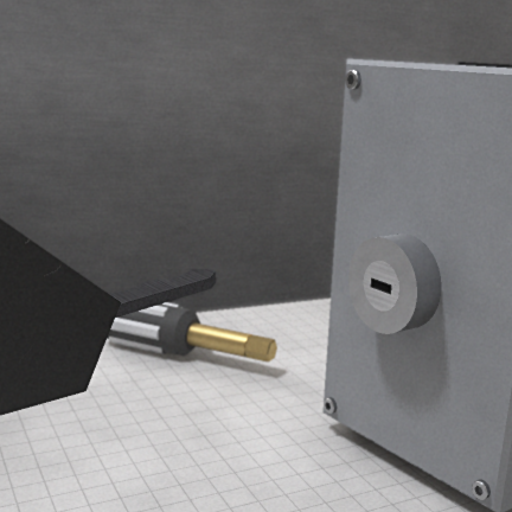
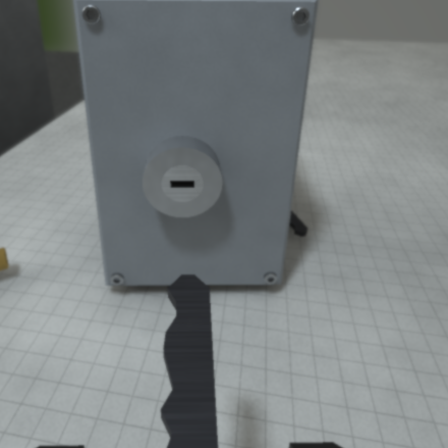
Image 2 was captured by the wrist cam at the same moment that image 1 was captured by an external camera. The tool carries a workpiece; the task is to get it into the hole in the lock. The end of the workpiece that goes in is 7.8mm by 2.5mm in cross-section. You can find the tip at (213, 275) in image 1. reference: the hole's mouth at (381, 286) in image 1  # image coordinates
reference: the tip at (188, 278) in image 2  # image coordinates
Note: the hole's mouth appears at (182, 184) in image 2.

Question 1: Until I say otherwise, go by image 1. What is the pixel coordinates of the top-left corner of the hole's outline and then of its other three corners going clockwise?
(371, 277), (392, 284), (391, 294), (370, 287)
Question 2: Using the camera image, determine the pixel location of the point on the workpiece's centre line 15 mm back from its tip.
(150, 293)
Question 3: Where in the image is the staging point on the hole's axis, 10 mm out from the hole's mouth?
(353, 291)
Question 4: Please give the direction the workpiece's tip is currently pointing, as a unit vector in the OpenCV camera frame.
[0.76, -0.29, 0.59]
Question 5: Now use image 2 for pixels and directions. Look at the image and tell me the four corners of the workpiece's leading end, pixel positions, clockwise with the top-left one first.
(181, 274), (194, 274), (194, 283), (181, 283)
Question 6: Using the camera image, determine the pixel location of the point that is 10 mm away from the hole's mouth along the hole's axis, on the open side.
(182, 200)
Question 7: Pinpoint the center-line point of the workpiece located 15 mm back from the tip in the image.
(187, 358)
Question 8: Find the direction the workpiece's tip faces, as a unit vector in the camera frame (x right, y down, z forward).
[-0.02, -0.52, 0.85]
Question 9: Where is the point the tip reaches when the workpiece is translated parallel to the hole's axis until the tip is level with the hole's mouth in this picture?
(188, 155)
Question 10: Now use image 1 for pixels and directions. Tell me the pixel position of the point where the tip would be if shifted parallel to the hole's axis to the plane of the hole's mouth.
(389, 249)
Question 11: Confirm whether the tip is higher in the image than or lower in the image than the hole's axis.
Higher
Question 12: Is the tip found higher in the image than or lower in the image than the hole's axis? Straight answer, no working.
Higher
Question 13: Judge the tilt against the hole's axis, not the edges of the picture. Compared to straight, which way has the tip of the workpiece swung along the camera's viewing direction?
Toward the camera
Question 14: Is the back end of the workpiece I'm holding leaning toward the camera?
No.
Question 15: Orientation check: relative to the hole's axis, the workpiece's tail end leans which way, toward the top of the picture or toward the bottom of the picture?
Down
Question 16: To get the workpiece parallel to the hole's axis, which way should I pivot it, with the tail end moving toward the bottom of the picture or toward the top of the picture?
Up
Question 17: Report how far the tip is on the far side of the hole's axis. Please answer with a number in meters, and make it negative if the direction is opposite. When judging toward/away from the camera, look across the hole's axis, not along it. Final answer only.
-0.0054
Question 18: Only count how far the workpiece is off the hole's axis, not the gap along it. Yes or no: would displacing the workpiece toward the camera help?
No
